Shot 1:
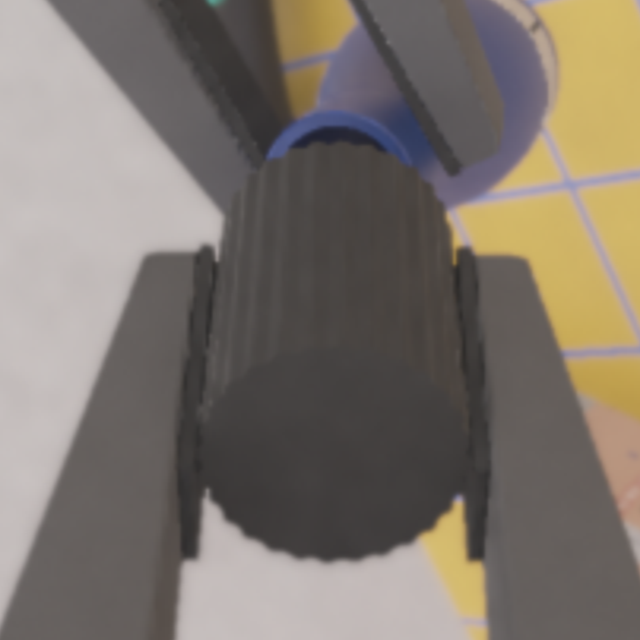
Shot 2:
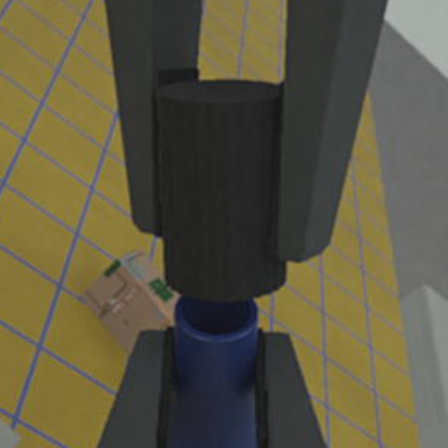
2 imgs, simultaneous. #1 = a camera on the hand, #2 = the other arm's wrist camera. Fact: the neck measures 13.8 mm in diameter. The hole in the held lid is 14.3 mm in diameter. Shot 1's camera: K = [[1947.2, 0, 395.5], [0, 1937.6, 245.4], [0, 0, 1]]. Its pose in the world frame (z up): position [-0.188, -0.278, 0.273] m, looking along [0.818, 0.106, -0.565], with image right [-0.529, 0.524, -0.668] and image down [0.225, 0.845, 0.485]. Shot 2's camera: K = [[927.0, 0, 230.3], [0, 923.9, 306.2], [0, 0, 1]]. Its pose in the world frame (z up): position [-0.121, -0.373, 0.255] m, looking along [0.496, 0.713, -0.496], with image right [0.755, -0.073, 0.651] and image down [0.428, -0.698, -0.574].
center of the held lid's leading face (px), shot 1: [336, 243]
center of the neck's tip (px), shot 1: [338, 189]
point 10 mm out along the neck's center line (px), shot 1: [311, 215]
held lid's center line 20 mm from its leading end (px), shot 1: [335, 378]
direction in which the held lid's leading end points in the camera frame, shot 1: [-0.02, -0.52, 0.86]
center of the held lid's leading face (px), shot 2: [225, 278]
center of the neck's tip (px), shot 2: [216, 310]
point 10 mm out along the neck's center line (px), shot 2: [218, 263]
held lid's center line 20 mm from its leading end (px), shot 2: [224, 156]
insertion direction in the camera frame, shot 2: [-0.04, 0.72, 0.70]
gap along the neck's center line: 4 mm
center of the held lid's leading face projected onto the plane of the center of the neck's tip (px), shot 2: [224, 294]
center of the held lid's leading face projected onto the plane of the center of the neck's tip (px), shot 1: [345, 233]

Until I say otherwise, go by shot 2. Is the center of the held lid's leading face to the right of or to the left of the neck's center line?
right

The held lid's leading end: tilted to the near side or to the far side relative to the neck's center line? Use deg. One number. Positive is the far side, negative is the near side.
-21

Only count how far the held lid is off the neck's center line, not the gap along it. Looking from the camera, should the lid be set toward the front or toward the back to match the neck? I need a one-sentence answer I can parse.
It should be set toward the front.

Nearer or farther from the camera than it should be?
farther

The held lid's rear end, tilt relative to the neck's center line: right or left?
left

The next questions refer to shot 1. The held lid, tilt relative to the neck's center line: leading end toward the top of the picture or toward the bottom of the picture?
up
